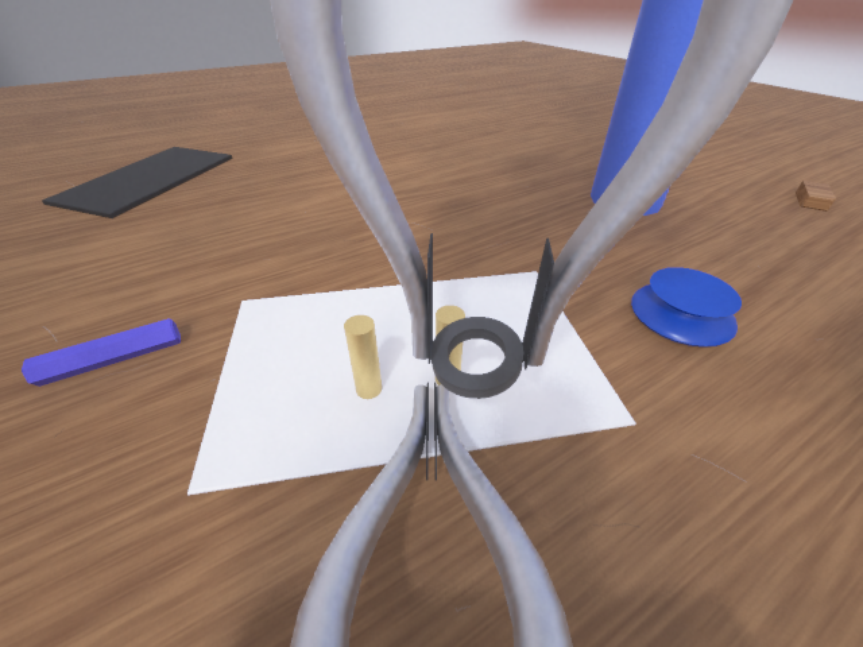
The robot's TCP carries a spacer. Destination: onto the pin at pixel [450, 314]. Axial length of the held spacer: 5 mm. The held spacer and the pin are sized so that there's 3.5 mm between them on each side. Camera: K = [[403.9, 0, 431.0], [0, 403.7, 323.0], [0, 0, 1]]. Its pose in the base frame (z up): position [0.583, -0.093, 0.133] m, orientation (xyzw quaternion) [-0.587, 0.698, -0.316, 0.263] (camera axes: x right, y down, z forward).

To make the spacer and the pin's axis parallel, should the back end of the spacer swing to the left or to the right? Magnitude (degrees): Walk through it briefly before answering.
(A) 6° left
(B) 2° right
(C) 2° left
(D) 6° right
Lower end at (476, 360)
10 mm back along its center line: (475, 340)
If it were straight, that would be at (479, 337)
The difference has a component of 3.4 px to the left
At about 3.38 px/mm, that's 3.4 / 3.38 = 1.0 mm
Its back end leans asin(1.0 / 10) = 6° that way, so its lower end points to the right
=> D
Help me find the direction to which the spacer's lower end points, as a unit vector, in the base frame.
[0.09, -0.13, -0.99]
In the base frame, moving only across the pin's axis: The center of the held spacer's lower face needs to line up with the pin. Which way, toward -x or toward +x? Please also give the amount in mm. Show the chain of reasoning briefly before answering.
Move to the right ≈ -10.0 mm, along [-0.28, -0.96, 0.00]
Move away from the viewer ≈ 24.2 mm, along [0.96, -0.28, 0.00]
x: -10.0 × -0.28 + 24.2 × 0.96 = 26.0 mm
=> +x, 26.0 mm
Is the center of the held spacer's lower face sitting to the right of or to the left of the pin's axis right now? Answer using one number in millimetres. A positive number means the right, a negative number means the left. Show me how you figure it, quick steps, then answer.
Lower end at (476, 360), pin at (450, 314)
Gap along the axis ≈ 2.3 mm
Pushed straight on, it lands at (476, 365)
Its miss has a component of 29.5 px to the right
Scale that way ≈ 2.93 px/mm
Offset = 29.5 / 2.93 = 10.1 mm
=> 10.1
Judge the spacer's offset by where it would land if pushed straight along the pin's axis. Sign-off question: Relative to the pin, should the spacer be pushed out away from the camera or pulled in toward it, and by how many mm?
Out away from the camera, 24.2 mm
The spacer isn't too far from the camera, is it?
No, it isn't.
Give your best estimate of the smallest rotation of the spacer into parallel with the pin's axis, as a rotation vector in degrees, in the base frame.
[7, 5, 0]
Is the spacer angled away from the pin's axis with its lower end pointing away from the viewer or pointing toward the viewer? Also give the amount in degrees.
Away, 7°
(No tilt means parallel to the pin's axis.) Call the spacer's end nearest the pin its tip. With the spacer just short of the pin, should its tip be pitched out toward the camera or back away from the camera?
Out toward the camera
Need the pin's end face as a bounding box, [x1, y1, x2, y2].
[435, 305, 465, 324]
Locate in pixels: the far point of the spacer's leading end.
(477, 326)
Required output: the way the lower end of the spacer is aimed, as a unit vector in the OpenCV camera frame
[0.11, 0.67, 0.74]
